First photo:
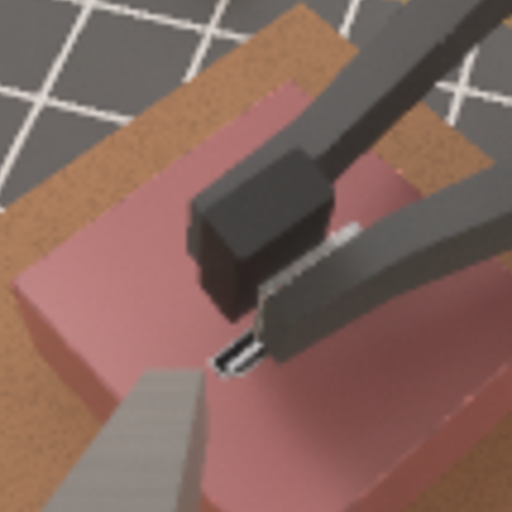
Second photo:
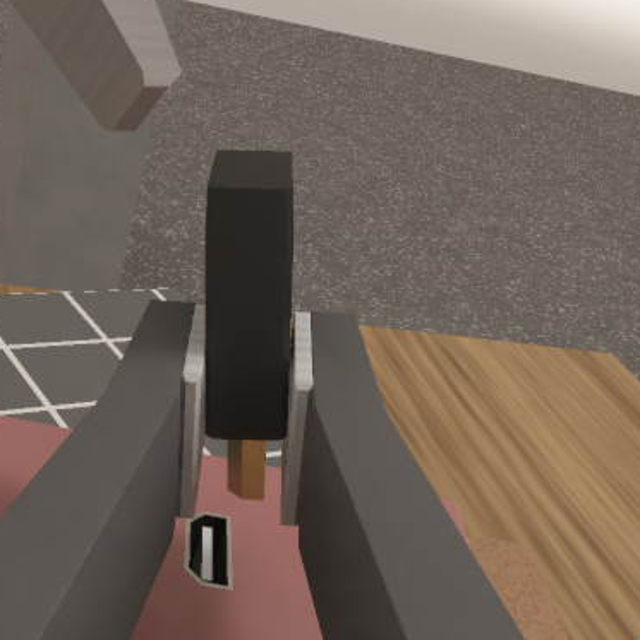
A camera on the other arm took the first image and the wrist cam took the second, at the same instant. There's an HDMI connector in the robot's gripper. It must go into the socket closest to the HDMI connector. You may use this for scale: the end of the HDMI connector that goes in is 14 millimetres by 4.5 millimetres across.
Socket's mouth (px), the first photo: [252, 346]
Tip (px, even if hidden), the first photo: [255, 288]
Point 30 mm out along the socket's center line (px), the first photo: [244, 256]
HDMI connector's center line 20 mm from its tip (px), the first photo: [262, 247]
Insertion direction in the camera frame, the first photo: [-0.01, 0.51, 0.86]
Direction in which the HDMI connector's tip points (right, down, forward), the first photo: [-0.11, 0.32, 0.94]
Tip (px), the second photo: [247, 471]
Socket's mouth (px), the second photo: [208, 547]
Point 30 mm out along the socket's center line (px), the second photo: [263, 353]
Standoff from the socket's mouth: 14.7 mm
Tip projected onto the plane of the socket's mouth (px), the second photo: [220, 563]
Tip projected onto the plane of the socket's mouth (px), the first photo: [258, 331]
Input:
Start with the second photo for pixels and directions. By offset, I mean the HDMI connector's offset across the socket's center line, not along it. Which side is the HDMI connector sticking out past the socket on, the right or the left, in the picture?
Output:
right
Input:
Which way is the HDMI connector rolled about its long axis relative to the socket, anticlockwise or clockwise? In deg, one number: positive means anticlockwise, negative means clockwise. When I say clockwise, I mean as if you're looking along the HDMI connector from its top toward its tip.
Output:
-4.0
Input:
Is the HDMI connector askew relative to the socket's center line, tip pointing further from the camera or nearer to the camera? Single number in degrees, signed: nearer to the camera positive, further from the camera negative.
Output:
+1.7
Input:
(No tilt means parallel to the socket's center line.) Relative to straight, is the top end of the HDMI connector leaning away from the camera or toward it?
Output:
It leans 1.7 degrees away from the camera.
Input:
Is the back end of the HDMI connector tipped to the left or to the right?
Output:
left
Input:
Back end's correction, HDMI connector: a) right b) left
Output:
a
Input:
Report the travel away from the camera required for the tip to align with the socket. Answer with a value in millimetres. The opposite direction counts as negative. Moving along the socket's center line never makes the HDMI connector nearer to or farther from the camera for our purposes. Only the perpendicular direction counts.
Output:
+2.5
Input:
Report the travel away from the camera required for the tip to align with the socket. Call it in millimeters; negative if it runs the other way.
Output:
+2.5
